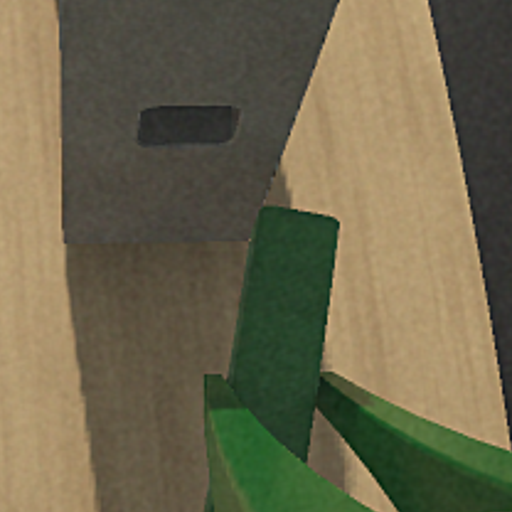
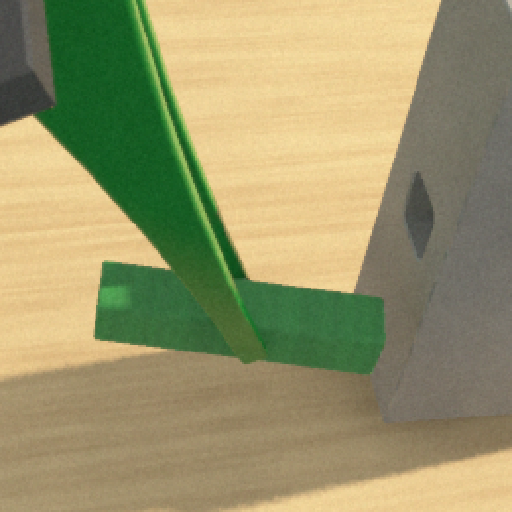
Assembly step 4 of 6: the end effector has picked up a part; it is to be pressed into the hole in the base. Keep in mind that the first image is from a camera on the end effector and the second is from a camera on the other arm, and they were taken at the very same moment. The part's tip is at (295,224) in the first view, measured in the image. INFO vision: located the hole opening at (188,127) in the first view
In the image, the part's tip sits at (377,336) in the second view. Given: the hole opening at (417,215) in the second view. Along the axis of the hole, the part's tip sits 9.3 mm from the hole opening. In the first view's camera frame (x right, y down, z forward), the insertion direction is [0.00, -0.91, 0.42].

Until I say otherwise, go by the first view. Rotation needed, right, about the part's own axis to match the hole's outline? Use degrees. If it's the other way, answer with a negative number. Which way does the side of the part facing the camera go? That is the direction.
-1.3

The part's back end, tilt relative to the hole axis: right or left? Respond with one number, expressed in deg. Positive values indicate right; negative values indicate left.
-11.4

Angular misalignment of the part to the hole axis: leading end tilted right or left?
Right

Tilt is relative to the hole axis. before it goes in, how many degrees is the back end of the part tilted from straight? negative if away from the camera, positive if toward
+4.4°

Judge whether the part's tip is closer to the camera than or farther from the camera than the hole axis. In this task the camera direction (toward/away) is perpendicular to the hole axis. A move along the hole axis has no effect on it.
Farther

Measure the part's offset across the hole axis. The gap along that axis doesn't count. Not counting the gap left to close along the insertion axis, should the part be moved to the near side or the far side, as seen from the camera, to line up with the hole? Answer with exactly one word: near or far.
near

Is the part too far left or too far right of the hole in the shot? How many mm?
Right, 14.8 mm

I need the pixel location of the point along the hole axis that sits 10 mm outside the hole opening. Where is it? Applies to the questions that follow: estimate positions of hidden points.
(191,193)

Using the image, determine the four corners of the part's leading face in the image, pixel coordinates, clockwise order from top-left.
(264,203), (338,217), (323,245), (253,231)

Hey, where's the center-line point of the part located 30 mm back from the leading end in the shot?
(266,413)

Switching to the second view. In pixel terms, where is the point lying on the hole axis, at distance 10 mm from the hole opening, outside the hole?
(369,218)

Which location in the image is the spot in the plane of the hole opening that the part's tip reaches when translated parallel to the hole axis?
(421,334)

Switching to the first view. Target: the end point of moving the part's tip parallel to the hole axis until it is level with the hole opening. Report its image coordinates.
(290,168)

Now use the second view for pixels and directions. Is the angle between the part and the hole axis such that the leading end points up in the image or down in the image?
Down

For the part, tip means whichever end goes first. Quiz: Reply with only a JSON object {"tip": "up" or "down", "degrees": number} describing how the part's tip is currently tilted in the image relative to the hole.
{"tip": "down", "degrees": 10.8}

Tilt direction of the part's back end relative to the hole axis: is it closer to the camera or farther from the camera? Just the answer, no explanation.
Farther
